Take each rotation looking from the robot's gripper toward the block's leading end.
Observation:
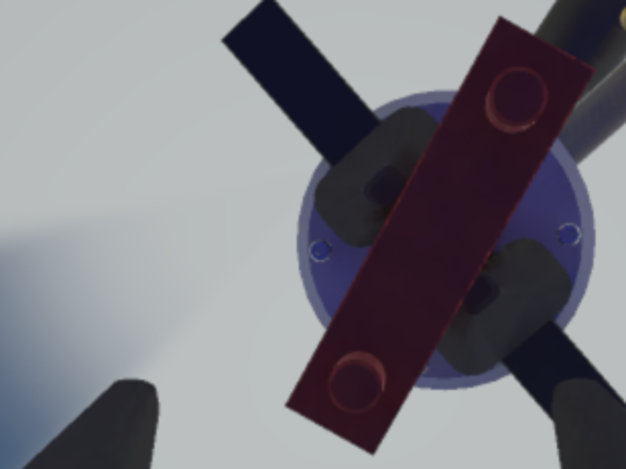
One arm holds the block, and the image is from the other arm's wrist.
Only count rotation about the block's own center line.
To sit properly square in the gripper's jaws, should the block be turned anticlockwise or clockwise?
anticlockwise
